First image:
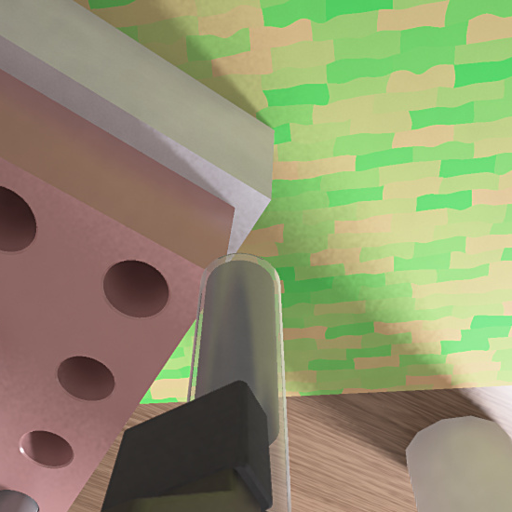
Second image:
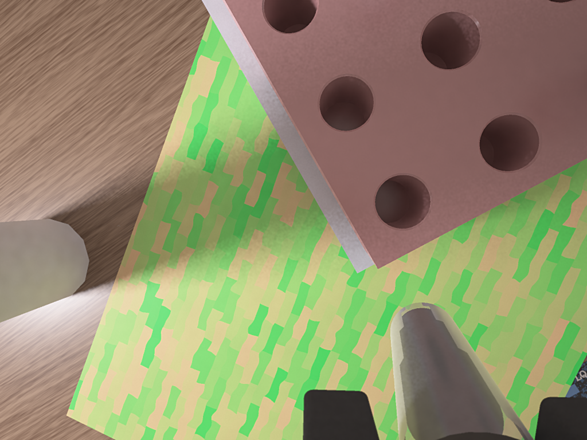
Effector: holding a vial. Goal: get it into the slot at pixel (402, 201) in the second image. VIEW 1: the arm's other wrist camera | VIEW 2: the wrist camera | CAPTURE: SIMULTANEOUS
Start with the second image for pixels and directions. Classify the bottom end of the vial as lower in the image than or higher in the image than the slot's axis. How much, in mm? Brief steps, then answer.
Tip at (423, 333), slot at (402, 201)
Gap along the axis ≈ 28.8 mm
Pushed straight in, it lands at (403, 304)
Its miss has a component of 102.6 px toward the bottom of the picture
Scale that way ≈ 2.56 px/mm
Offset = 102.6 / 2.56 = 40.1 mm
=> Lower, 40.1 mm
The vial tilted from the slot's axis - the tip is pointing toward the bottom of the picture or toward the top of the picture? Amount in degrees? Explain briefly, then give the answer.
Tip at (423, 333)
30 mm back along its center line: (439, 380)
If it were straight, that would be at (459, 385)
The difference has a component of 4.1 px toward the top of the picture
At about 4.41 px/mm, that's 4.1 / 4.41 = 0.9 mm
Its rear end leans asin(0.9 / 30) = 2° that way, so its tip points toward the bottom of the picture
=> Down, 2°
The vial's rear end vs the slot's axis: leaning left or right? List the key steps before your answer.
Tip at (423, 333)
30 mm back along its center line: (439, 380)
If it were straight, that would be at (459, 385)
The difference has a component of 19.8 px left
At about 4.75 px/mm, that's 19.8 / 4.75 = 4.2 mm
Its rear end leans asin(4.2 / 30) = 8° that way, so its tip points right
=> Left
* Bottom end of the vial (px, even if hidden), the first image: (240, 283)
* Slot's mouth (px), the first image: (135, 291)
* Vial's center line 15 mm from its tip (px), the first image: (238, 325)
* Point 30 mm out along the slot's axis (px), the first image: (111, 348)
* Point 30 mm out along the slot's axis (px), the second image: (424, 202)
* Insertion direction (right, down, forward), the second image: [0.11, -0.06, 0.99]
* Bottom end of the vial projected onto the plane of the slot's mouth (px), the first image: (246, 232)
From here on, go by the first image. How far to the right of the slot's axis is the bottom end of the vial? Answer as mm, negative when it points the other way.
+26.8
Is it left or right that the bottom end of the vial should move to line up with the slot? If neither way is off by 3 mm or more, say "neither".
Left
